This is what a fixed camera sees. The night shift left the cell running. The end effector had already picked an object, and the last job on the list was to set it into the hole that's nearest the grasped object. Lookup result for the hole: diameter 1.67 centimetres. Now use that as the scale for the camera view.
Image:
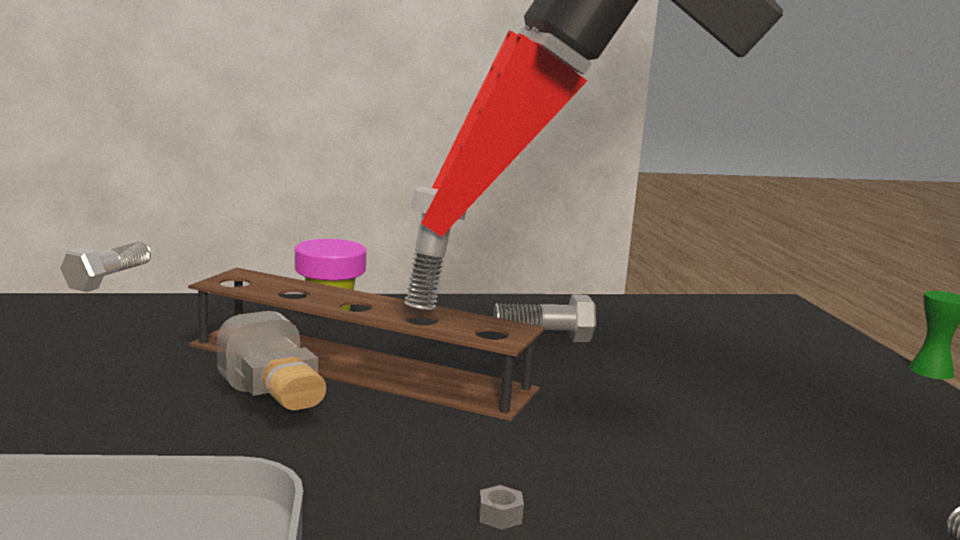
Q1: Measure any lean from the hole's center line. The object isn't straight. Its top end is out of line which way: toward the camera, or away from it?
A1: away

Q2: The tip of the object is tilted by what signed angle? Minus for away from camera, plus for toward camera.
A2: +8°

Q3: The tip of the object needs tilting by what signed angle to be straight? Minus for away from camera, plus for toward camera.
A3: -8°

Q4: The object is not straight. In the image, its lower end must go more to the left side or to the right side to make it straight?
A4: right

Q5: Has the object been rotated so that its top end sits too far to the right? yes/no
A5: yes

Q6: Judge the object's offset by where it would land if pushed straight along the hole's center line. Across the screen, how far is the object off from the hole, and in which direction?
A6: 1.6 mm to the left
